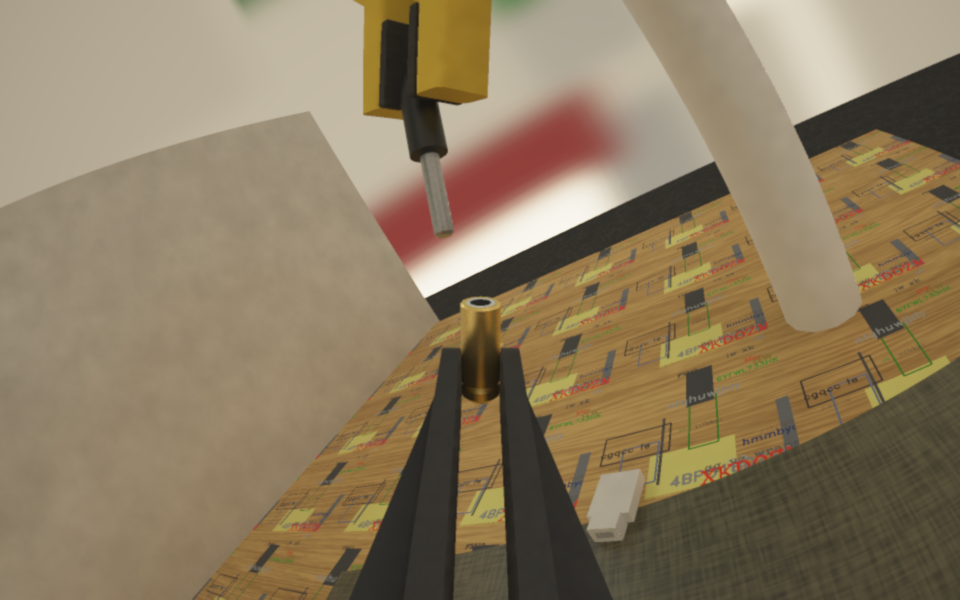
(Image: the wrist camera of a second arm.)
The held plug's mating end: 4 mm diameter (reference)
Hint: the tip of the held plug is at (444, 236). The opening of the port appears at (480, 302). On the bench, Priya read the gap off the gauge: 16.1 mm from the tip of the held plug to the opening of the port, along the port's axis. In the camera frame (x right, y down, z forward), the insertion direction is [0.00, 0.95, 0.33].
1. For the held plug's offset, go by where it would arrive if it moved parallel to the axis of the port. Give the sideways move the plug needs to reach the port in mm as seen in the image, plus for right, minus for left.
+7.2 mm
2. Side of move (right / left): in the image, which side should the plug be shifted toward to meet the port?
Right
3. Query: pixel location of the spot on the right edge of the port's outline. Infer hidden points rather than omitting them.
(491, 302)
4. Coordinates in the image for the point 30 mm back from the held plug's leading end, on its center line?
(419, 105)
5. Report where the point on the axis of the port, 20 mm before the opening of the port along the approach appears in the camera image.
(480, 211)
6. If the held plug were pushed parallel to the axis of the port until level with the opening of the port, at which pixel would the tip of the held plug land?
(446, 313)
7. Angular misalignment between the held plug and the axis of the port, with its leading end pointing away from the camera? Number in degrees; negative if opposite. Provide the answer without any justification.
-26
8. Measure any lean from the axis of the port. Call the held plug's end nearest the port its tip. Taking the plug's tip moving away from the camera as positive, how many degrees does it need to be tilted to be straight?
26°
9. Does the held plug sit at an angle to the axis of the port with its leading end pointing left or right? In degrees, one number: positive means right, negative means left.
11
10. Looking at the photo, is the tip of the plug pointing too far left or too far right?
It's pointing too far right.
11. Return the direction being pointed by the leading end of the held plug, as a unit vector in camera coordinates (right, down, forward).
[0.20, 0.97, -0.12]
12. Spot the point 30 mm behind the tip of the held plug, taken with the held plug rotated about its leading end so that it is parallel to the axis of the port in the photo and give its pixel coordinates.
(443, 82)
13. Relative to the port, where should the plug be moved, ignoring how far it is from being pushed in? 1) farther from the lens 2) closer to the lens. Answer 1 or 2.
1
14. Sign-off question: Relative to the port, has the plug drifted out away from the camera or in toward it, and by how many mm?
In toward the camera, 6.3 mm
